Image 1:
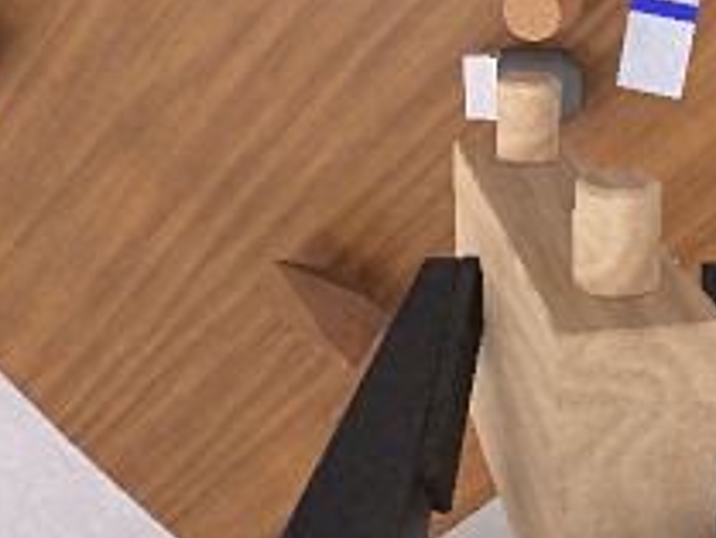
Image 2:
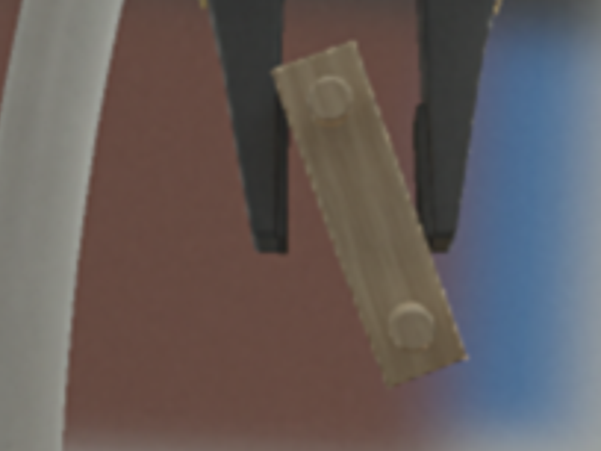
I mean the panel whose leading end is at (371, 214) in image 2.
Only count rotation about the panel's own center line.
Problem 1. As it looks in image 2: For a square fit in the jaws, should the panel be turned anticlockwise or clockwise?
clockwise

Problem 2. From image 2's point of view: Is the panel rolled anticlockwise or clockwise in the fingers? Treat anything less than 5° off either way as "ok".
anticlockwise

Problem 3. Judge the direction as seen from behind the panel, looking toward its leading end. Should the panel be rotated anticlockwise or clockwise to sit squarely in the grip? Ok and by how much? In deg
21° anticlockwise

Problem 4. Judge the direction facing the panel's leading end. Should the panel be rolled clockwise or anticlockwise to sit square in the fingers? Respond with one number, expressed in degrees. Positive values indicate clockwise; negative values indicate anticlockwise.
21
